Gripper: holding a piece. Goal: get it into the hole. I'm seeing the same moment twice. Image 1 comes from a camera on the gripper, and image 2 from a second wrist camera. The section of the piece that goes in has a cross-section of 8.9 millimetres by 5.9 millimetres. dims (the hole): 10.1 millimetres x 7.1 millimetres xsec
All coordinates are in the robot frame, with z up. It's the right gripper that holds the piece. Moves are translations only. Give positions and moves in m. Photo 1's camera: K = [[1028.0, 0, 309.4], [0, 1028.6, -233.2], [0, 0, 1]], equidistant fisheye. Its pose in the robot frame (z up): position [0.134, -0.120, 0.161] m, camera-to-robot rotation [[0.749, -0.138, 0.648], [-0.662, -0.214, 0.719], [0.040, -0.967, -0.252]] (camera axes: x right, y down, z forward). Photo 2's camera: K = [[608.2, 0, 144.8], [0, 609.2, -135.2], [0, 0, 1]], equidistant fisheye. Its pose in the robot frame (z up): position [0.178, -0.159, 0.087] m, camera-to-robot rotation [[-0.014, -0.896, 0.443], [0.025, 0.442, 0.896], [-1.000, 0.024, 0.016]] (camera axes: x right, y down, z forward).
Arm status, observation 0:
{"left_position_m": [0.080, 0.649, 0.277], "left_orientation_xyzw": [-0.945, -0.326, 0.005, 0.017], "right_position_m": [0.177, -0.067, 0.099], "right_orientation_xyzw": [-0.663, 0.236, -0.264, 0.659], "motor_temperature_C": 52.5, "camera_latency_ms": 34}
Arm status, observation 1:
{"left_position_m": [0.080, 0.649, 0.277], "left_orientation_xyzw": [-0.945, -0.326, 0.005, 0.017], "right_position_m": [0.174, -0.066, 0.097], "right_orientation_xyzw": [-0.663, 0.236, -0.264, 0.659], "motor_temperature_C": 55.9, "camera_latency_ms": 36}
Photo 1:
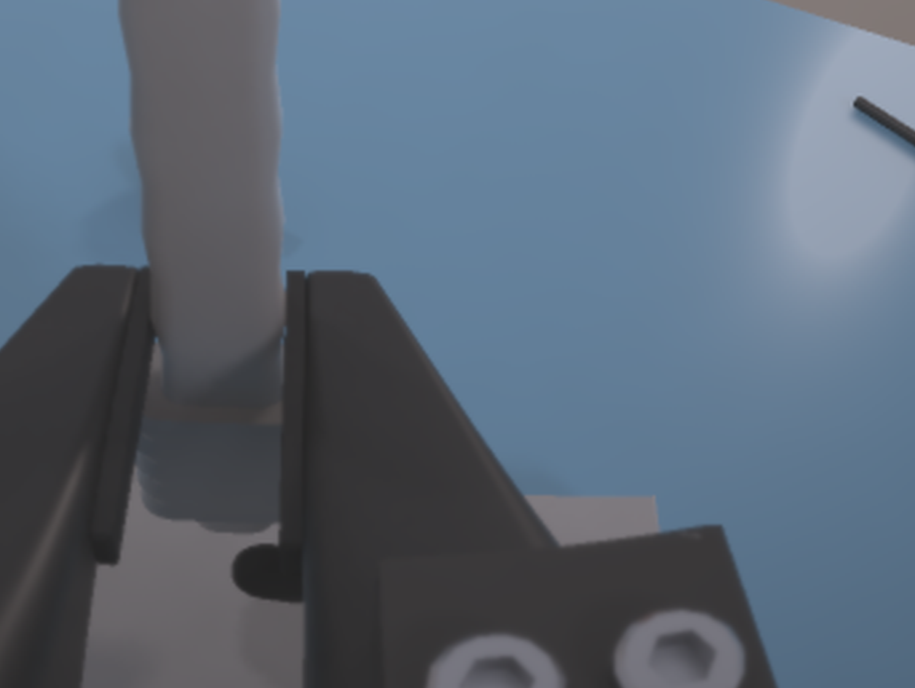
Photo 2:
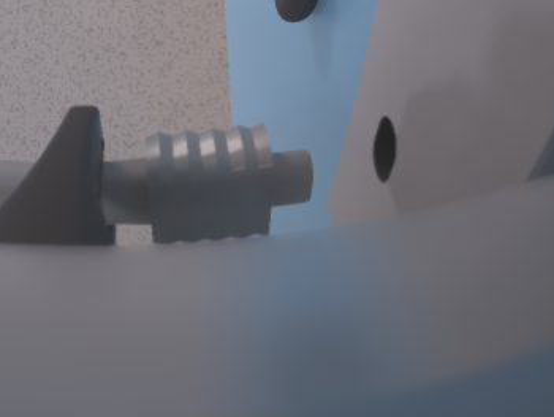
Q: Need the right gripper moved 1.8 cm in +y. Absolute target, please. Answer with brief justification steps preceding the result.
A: Now at [0.174, -0.066, 0.097]
Move by [0.000, 0.018, 0.000]
x: 0.174 + 0.000 = 0.174
y: -0.066 + 0.018 = -0.048
z: 0.097 + 0.000 = 0.097
=> [0.174, -0.048, 0.097]

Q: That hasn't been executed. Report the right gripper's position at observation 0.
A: [0.177, -0.067, 0.099]

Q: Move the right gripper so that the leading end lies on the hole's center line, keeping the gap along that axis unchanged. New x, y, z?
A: [0.177, -0.070, 0.097]

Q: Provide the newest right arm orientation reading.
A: [-0.663, 0.236, -0.264, 0.659]
